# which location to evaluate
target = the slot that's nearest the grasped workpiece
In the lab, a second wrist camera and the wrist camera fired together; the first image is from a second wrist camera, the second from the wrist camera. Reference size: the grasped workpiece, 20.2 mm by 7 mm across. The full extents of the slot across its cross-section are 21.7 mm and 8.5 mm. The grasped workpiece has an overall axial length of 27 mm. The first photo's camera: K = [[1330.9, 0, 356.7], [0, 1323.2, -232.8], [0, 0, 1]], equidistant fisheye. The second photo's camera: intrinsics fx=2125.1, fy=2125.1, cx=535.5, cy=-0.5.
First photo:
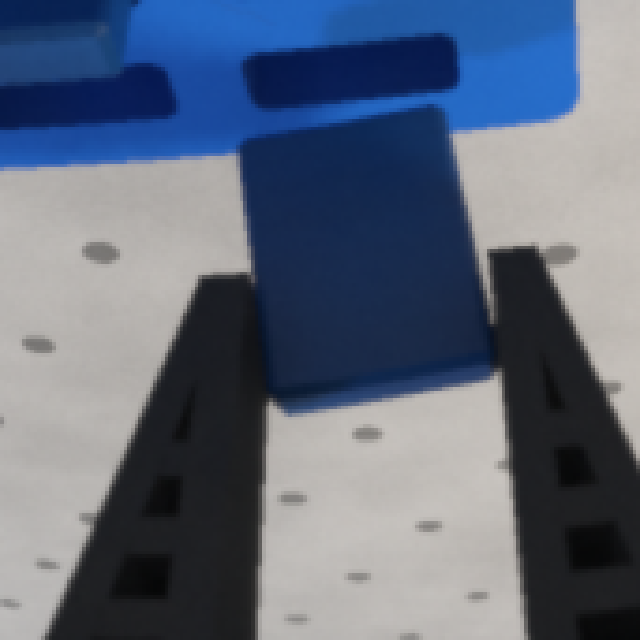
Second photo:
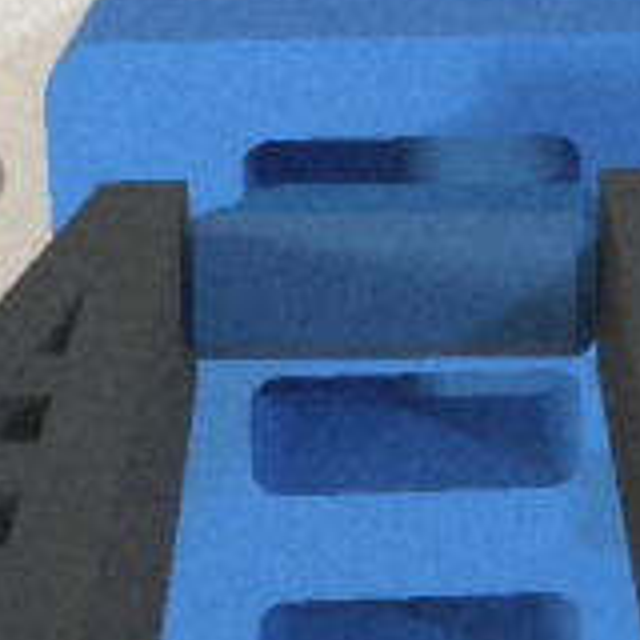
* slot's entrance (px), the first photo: (351, 73)
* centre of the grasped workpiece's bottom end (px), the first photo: (342, 133)
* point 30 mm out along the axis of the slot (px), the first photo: (356, 317)
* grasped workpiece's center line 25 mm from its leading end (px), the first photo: (384, 374)
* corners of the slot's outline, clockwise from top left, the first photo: (237, 54), (455, 31), (462, 89), (253, 111)
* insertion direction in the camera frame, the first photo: [-0.02, -0.53, 0.85]
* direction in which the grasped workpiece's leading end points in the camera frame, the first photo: [-0.15, -0.71, 0.69]
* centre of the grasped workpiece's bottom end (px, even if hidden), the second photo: (431, 241)
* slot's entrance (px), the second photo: (413, 200)
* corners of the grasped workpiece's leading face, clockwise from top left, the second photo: (279, 199), (582, 198), (583, 282), (280, 283)
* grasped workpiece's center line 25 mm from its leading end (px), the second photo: (387, 285)
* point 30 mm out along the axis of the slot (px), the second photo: (421, 386)
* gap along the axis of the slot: 8.1 mm
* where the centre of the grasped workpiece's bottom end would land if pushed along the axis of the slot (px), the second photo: (428, 198)
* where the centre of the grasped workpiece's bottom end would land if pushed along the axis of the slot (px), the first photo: (341, 74)
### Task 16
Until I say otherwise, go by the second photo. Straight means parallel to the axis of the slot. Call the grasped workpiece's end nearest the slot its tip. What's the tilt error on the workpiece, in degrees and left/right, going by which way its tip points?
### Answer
5° right
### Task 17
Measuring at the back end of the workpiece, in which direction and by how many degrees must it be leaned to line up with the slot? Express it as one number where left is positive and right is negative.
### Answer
-5°
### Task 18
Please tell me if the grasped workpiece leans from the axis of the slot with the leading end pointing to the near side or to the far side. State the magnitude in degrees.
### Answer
far side, 15°
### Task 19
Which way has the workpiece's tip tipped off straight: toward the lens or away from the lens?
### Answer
Away from the lens, by 15°.
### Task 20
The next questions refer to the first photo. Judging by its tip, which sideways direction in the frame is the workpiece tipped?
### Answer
Left
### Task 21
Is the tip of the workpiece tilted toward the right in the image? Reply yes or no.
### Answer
no
